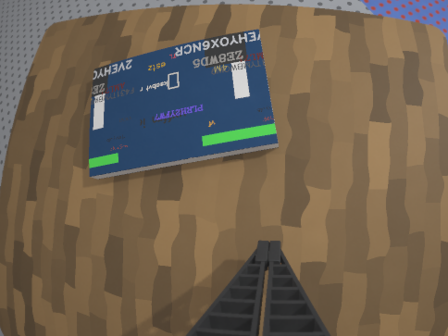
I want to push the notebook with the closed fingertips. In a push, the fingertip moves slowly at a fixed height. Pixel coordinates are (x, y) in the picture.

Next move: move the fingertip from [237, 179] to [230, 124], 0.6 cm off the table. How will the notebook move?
It slides, and turns counterclockwise by about 10° (seen from above).

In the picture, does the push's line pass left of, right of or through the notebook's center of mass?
Right of it

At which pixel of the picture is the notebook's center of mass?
[172, 102]

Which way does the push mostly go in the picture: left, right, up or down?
up
